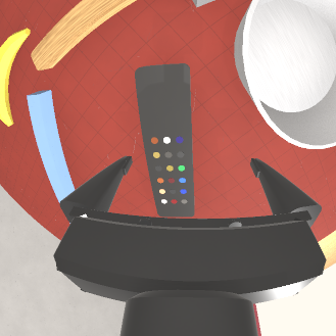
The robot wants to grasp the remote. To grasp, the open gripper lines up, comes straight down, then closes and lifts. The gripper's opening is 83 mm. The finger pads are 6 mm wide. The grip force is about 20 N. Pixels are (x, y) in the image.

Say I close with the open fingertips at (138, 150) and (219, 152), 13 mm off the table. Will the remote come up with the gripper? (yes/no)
yes
